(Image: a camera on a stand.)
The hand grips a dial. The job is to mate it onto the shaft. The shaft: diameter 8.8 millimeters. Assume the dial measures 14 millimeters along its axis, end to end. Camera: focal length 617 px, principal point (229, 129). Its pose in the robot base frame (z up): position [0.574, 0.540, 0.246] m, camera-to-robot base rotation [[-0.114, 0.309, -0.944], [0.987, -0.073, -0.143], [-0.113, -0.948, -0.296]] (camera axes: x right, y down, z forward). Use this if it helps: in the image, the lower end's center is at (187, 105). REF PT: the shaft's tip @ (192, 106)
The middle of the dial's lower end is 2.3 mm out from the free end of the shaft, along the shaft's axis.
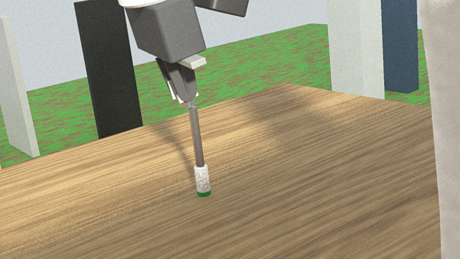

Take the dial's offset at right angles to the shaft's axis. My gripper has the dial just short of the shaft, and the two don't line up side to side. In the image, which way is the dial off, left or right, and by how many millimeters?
Left, 4.5 mm
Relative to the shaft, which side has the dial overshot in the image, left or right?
Left
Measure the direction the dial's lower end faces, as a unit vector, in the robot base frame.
[-0.16, 0.12, -0.98]
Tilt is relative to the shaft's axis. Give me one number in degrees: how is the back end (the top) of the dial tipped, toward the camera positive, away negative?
+8°
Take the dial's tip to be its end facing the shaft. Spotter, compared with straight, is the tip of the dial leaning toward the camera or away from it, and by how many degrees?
Away from the camera, 8°
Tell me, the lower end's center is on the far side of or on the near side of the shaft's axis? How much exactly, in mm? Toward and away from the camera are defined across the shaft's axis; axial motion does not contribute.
Can't tell exactly from this view: somewhere between 15.0 mm to the near side and 2.0 mm to the far side. I'd look again from closer, or from another side.
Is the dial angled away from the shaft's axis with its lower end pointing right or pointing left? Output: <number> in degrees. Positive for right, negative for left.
+9
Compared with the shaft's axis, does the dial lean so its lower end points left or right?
right
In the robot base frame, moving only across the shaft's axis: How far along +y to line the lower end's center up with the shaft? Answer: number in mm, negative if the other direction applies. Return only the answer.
+4.0
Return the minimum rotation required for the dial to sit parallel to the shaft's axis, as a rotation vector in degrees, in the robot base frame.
[-7, -9, 0]
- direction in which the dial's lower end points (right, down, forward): [0.25, 0.87, 0.42]
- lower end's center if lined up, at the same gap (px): (192, 104)
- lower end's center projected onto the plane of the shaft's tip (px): (187, 107)
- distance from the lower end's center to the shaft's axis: 4.9 mm
